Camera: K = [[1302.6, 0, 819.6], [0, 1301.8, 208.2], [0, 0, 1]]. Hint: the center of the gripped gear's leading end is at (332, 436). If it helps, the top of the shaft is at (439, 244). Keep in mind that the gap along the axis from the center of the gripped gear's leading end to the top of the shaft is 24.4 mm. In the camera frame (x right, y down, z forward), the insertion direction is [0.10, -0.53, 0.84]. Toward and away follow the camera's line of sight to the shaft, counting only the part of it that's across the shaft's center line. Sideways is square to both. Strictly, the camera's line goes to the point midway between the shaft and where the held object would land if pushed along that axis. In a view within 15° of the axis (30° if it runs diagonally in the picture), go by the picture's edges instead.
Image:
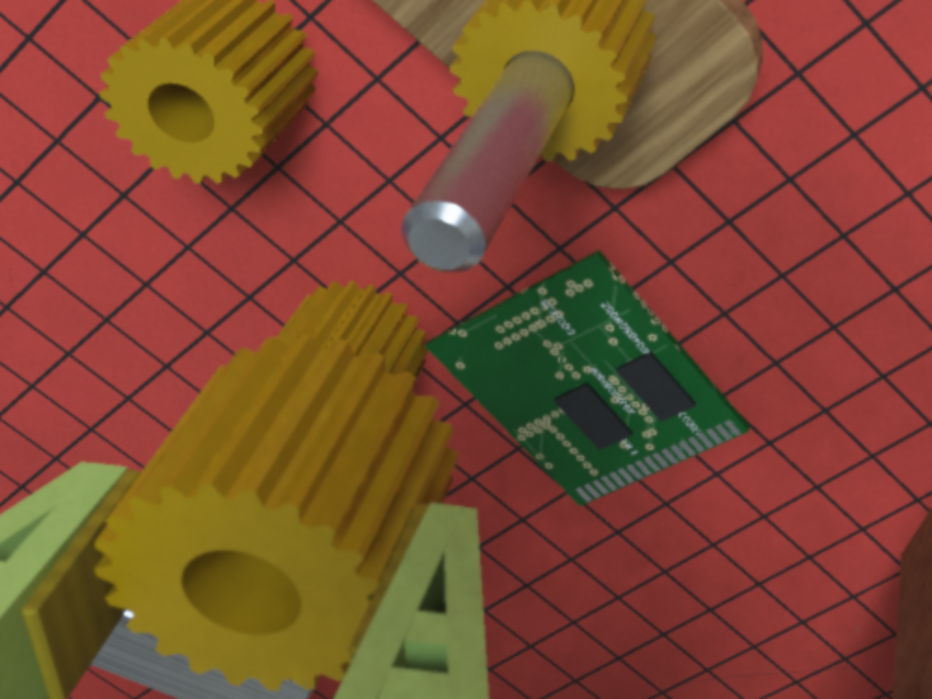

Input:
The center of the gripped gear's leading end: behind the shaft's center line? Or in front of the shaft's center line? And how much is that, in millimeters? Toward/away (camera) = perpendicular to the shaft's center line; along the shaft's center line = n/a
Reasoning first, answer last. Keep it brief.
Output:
Leading end at (332, 436), shaft at (439, 244)
Gap along the axis ≈ 24.4 mm
Pushed straight on, it lands at (425, 282)
Its miss has a component of 40.0 px away from the viewer
Scale that way ≈ 7.22 px/mm
Offset = 40.0 / 7.22 = 5.5 mm
=> behind, 5.5 mm
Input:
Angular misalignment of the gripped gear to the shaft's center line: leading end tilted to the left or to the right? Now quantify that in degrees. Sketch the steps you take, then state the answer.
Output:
Leading end at (332, 436)
10 mm back along its center line: (287, 514)
If it were straight, that would be at (283, 516)
The difference has a component of 2.1 px to the right
At about 12.08 px/mm, that's 2.1 / 12.08 = 0.2 mm
Its rear end leans asin(0.2 / 10) = 1° that way, so its leading end points to the left
=> left, 1 degree
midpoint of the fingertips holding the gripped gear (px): (286, 530)
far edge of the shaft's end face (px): (426, 264)
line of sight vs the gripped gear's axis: 47 degrees
